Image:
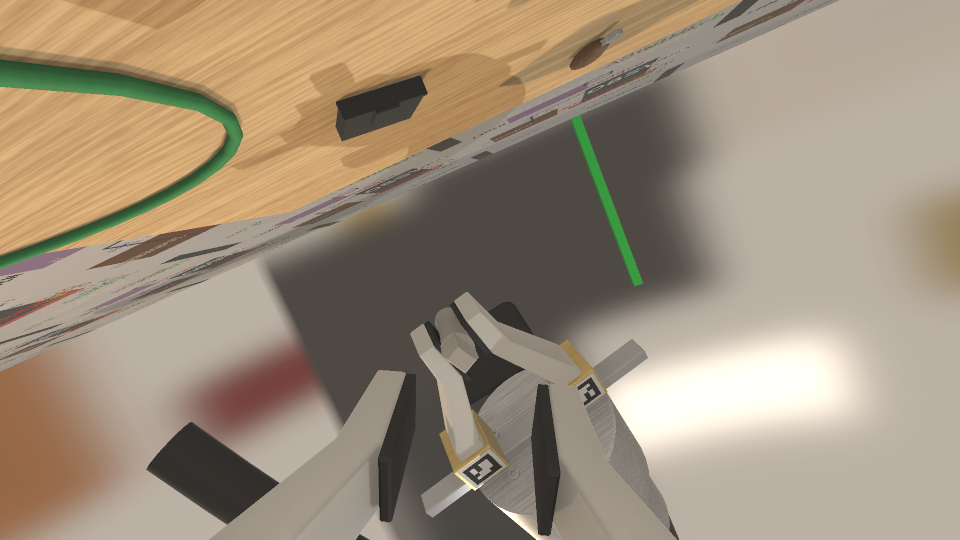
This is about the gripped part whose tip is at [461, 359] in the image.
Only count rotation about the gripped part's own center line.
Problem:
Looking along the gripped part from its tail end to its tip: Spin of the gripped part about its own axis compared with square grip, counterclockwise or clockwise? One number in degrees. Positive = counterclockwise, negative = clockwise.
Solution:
-15
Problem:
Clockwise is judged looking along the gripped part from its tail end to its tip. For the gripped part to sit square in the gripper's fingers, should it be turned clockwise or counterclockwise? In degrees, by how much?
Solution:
counterclockwise, 15°
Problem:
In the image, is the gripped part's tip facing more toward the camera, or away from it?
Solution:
toward
